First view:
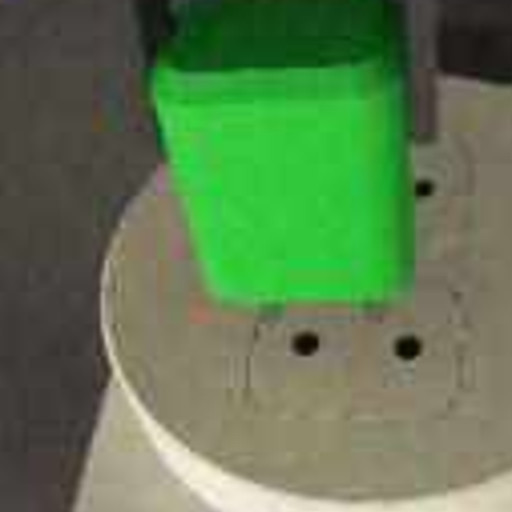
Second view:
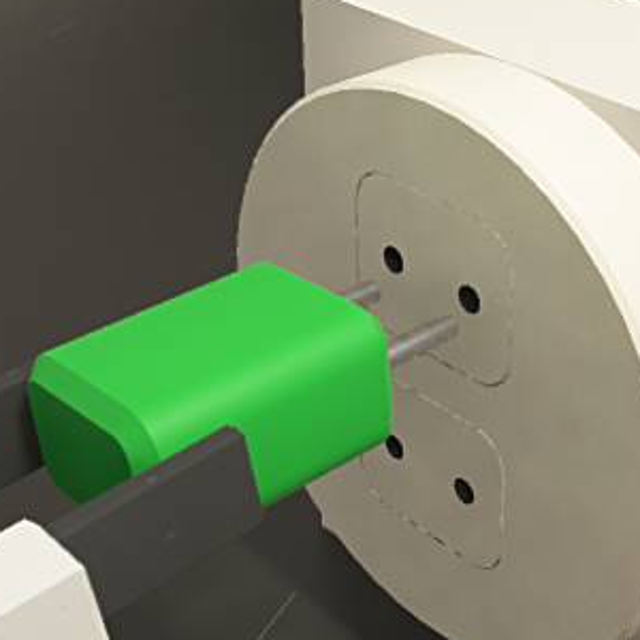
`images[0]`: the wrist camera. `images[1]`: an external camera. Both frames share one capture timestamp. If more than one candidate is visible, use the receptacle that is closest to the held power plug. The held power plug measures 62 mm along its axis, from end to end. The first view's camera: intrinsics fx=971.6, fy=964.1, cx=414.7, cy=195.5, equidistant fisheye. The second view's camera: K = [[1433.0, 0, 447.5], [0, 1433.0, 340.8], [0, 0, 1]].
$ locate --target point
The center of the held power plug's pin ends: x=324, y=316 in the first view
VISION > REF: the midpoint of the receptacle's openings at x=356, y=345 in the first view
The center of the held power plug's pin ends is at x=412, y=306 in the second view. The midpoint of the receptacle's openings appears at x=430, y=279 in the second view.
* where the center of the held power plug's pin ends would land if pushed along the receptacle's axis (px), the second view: x=449, y=289
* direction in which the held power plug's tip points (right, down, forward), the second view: [0.73, -0.37, 0.58]
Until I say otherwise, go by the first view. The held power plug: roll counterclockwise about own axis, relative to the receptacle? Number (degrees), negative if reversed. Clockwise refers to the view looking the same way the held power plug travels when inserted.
4
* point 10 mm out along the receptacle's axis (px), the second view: x=387, y=298
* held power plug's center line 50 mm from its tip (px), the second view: x=158, y=428
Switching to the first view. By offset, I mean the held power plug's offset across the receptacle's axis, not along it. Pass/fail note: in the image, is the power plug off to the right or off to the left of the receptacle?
Off to the left
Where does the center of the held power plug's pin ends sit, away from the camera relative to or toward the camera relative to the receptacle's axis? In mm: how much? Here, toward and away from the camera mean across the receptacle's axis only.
away, 1.3 mm
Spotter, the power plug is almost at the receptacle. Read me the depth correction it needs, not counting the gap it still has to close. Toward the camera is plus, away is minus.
+1.3 mm
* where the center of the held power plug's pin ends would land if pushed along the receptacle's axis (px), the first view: x=330, y=344
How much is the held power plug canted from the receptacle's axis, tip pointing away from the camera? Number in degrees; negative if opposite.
-1
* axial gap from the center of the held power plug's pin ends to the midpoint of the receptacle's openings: 8.7 mm
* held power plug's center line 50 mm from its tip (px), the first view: x=287, y=98
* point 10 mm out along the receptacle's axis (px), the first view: x=351, y=313
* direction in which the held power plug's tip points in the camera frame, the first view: [0.04, 0.71, 0.71]
